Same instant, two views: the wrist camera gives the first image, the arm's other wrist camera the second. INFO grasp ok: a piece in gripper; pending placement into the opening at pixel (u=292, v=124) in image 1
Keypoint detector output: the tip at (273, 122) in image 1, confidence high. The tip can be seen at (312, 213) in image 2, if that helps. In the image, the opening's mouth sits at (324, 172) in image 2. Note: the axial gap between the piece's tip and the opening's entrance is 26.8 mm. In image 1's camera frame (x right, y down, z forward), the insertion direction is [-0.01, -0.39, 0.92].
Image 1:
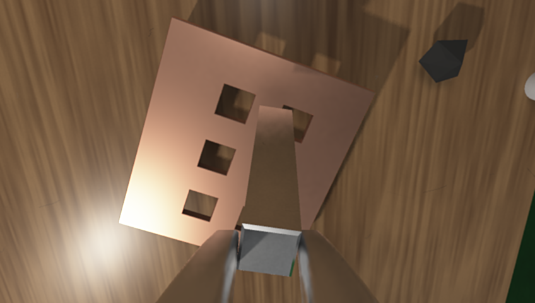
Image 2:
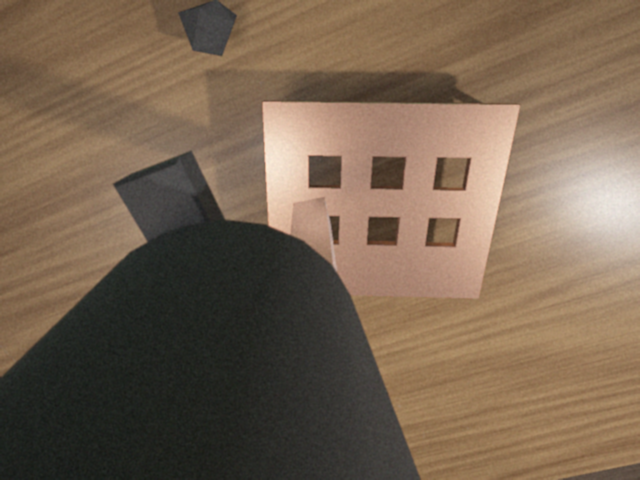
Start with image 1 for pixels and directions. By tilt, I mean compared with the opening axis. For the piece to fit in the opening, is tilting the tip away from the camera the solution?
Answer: Yes
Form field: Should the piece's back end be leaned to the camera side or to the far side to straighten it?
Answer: The back end should be leaned 3° to the camera side.
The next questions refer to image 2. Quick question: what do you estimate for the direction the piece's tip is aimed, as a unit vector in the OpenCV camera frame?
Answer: [-0.03, -0.43, 0.90]
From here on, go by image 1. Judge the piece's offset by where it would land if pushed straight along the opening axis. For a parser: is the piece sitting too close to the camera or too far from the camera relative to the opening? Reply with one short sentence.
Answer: It is too close to the camera.
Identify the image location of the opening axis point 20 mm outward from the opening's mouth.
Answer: (295, 136)
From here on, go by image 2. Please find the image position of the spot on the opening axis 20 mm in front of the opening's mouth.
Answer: (323, 182)
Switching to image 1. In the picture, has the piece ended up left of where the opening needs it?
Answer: Yes
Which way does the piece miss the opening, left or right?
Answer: left
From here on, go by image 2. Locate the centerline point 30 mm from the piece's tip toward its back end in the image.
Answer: (313, 239)
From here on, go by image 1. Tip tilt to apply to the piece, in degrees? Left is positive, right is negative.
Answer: +3°
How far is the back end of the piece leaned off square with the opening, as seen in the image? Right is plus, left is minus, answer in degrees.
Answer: -3°
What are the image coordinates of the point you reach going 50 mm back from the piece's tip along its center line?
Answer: (271, 169)
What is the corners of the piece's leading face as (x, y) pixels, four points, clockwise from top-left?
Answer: (261, 106), (289, 111), (285, 137), (257, 133)
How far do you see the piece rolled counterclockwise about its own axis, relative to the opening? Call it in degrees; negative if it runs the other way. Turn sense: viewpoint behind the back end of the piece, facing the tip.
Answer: +12
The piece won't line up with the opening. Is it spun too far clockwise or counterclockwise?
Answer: It's spun 12° too far counterclockwise.
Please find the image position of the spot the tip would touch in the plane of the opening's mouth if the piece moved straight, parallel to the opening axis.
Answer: (272, 107)
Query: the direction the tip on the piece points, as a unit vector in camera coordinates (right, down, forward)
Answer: [0.03, -0.43, 0.90]
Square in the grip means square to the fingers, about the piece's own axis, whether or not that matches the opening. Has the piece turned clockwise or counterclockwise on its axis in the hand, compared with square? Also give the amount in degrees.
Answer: clockwise, 8 deg
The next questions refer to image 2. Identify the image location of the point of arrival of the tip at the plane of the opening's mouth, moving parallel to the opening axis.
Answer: (314, 197)
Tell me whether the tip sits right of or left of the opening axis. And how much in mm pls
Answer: left, 4.1 mm
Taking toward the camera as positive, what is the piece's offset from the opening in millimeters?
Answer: -15.3 mm
